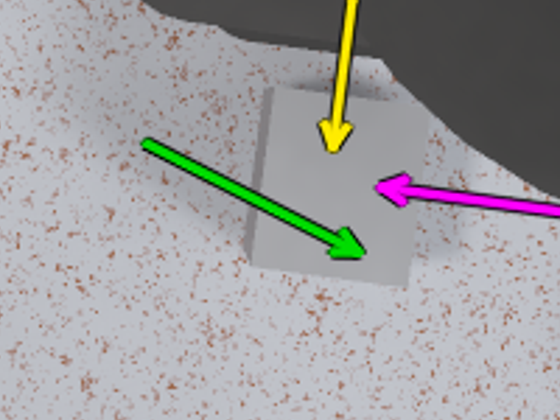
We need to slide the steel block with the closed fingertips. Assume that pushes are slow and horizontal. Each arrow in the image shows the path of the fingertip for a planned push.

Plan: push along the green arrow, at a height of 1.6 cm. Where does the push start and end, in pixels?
From (146, 143) to (358, 252)

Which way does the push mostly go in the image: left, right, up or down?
right

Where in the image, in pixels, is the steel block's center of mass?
(331, 182)

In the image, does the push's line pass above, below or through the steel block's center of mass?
Below it

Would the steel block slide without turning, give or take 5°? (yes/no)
no
